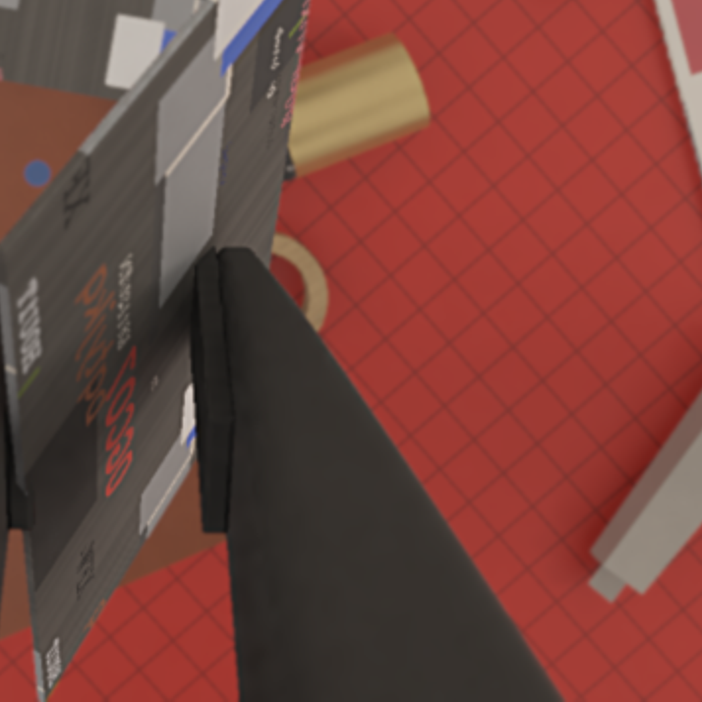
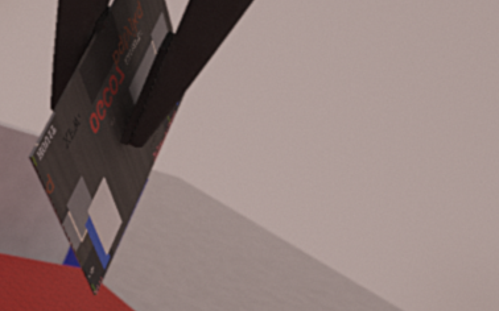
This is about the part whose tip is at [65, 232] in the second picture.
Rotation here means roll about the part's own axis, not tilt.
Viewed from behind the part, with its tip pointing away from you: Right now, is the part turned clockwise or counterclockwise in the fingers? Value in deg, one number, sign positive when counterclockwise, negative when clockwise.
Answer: -30
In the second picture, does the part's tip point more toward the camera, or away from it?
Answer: toward
